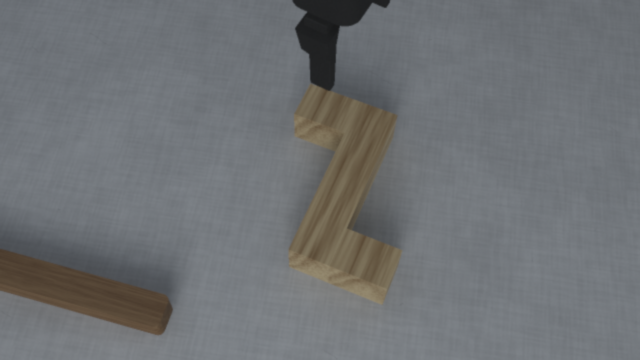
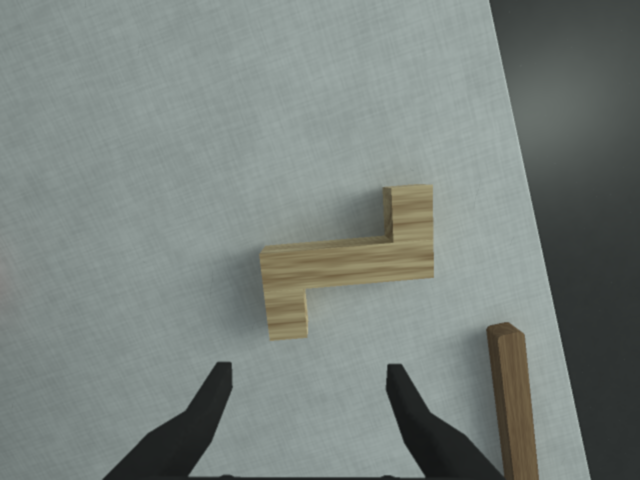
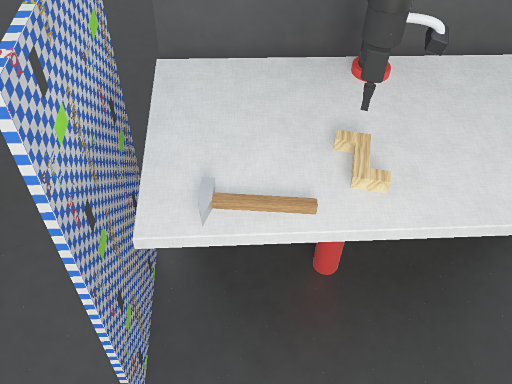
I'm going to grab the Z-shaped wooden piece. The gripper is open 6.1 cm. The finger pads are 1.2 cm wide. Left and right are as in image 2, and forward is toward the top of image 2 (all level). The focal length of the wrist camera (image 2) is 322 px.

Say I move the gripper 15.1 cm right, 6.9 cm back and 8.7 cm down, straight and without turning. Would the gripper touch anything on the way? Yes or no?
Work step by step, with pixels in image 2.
Path of the gripper's tip: [309, 376] to [524, 386]
Height above the table: 13.6 cm to 4.9 cm
Nothing is in the way.
Answer: No

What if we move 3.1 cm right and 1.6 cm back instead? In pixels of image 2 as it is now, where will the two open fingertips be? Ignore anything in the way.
[310, 410] and [459, 411]

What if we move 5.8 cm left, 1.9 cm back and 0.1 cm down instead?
[90, 419] and [242, 420]

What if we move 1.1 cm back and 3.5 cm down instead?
[250, 354] and [370, 356]

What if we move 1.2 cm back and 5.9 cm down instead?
[258, 333] and [363, 334]

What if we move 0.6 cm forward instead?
[231, 361] and [386, 362]

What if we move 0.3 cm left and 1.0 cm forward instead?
[224, 353] and [380, 355]

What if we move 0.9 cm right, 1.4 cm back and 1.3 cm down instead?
[261, 386] and [398, 387]
